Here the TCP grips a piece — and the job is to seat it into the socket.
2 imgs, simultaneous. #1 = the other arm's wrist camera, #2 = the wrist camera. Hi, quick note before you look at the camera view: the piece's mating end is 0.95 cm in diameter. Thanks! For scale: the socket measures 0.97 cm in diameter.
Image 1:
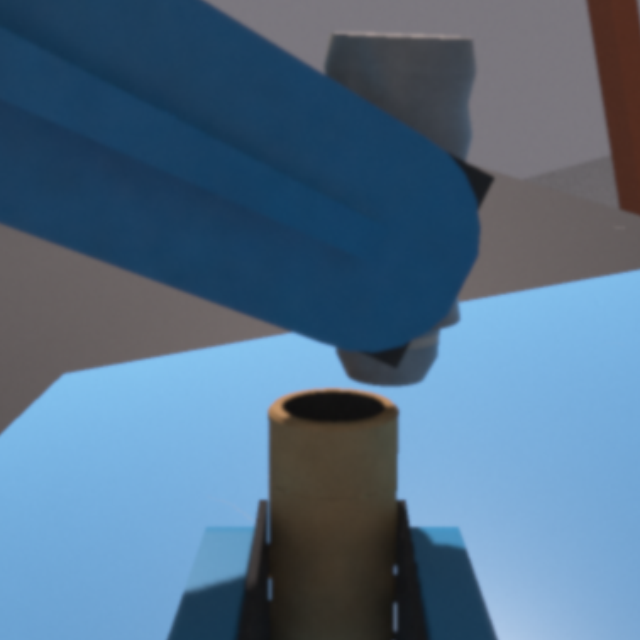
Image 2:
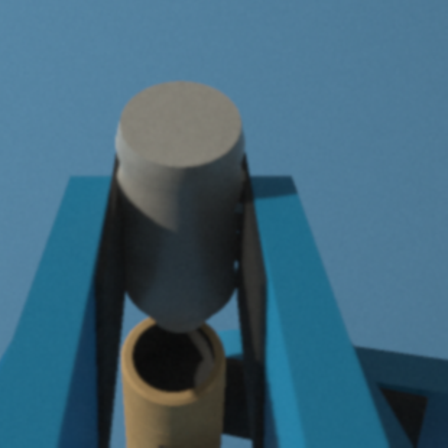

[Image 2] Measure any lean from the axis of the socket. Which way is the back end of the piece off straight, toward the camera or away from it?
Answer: Away from the camera, by 2°.
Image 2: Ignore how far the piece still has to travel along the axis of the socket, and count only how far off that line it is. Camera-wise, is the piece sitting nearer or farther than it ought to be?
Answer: farther
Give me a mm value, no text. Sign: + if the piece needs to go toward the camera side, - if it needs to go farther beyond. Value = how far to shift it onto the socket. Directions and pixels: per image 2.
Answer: 5
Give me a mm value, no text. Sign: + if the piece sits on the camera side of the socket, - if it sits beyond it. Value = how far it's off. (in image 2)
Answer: -5
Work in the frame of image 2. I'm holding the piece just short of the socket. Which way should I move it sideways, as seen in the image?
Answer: Left.
